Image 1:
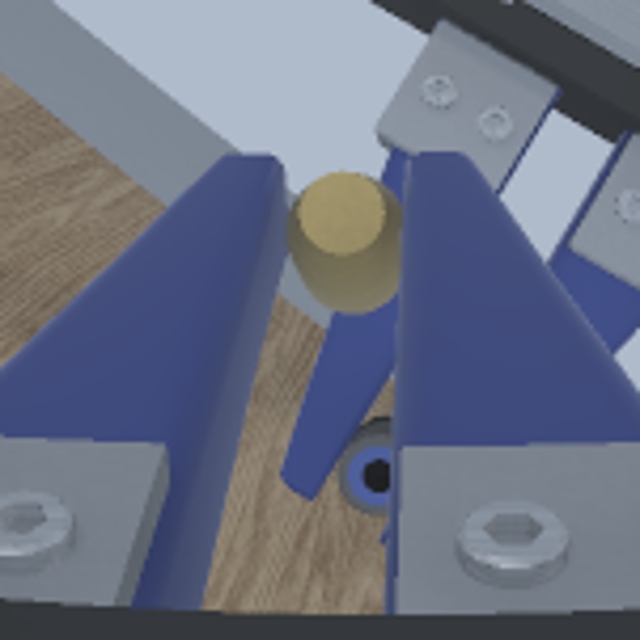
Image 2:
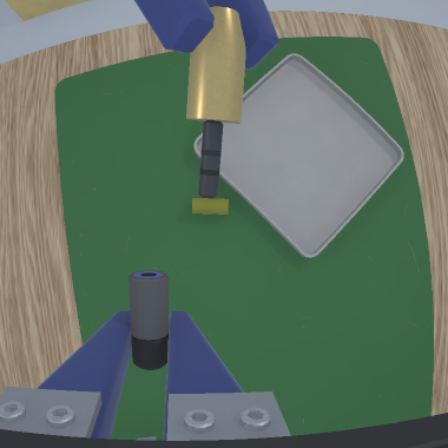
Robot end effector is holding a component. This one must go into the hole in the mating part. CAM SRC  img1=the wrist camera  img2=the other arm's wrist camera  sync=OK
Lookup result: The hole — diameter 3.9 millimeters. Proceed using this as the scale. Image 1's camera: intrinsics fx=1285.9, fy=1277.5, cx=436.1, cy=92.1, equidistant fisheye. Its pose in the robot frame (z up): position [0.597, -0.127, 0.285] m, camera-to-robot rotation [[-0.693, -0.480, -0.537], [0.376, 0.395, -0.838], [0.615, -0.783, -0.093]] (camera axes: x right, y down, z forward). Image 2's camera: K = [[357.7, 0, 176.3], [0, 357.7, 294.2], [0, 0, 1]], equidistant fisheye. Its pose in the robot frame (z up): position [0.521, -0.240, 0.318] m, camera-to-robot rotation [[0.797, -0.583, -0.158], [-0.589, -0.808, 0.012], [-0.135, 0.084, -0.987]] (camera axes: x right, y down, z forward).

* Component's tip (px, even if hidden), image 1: [358, 284]
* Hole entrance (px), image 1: [379, 476]
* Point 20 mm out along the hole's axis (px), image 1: [370, 504]
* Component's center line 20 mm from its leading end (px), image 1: [350, 248]
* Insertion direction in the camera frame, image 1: [0.00, 0.16, 0.99]
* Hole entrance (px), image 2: [148, 274]
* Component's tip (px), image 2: [207, 197]
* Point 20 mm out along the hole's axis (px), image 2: [147, 191]
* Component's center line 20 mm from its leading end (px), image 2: [215, 88]
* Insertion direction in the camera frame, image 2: [0.00, 0.95, 0.30]
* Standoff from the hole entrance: 0.019 m
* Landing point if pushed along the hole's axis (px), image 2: [205, 298]
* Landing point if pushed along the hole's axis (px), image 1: [368, 285]
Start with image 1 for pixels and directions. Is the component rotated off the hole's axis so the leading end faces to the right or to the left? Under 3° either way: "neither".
neither
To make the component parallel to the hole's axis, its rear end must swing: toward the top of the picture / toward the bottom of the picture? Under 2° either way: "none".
Down
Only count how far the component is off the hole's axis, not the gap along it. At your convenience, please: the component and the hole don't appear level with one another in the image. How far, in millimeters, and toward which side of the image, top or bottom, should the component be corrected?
Toward the bottom, 22 mm
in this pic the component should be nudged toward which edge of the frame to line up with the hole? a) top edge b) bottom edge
b
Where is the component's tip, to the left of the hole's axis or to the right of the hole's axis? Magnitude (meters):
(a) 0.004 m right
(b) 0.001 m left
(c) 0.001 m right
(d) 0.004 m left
b
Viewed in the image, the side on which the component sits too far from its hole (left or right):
Left
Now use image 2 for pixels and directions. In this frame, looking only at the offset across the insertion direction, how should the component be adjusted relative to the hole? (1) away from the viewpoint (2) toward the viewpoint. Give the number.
1
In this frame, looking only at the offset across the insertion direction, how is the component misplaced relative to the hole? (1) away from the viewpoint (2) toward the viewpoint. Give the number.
2
